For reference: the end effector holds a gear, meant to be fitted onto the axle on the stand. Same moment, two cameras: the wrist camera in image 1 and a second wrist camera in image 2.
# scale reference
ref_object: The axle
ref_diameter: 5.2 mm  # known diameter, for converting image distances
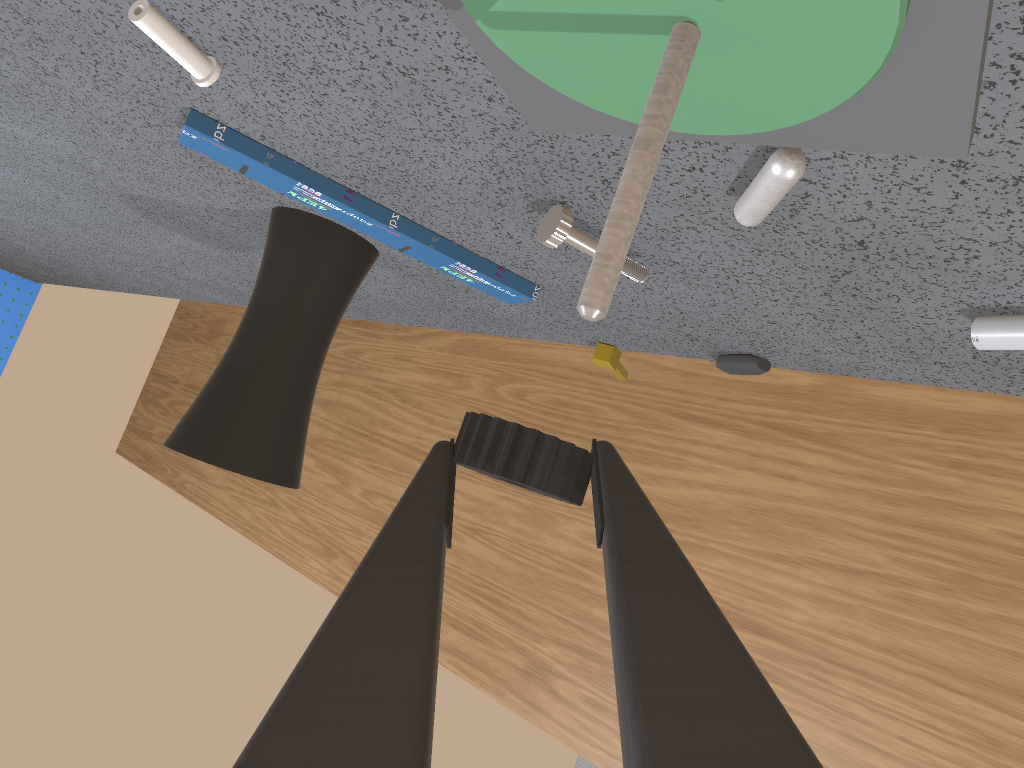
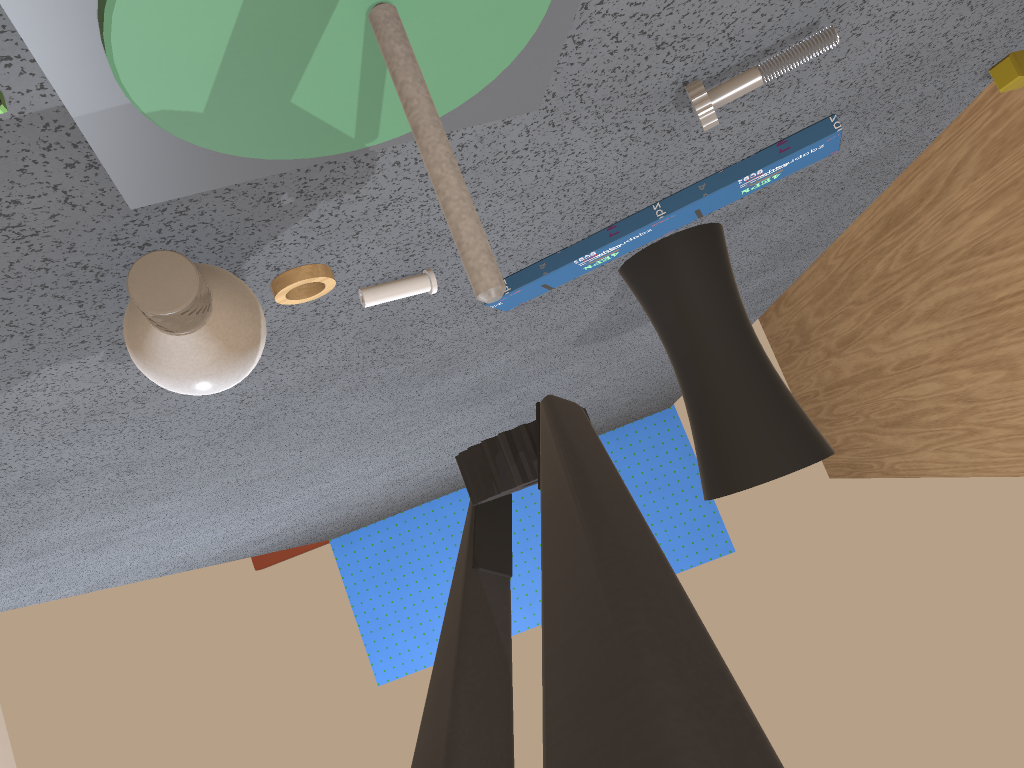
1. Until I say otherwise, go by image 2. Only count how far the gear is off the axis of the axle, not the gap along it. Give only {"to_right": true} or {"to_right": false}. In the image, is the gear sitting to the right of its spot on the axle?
{"to_right": false}
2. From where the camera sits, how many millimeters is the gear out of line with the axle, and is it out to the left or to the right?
3.8 mm, to the left
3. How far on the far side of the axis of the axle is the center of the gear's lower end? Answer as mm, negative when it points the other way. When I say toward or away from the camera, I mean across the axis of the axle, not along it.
+0.2
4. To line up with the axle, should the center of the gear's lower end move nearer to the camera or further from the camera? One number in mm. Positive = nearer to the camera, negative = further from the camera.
+0.2
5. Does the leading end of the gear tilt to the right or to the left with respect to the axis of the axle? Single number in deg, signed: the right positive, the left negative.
0
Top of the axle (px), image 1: (588, 318)
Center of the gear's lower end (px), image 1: (531, 435)
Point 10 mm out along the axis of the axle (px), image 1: (569, 374)
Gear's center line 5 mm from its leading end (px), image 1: (520, 465)
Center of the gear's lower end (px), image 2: (520, 433)
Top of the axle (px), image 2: (494, 299)
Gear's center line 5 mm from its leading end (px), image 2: (531, 462)
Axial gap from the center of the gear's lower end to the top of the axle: 21.7 mm
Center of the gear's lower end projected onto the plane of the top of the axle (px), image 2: (472, 308)
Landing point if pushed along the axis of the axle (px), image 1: (574, 309)
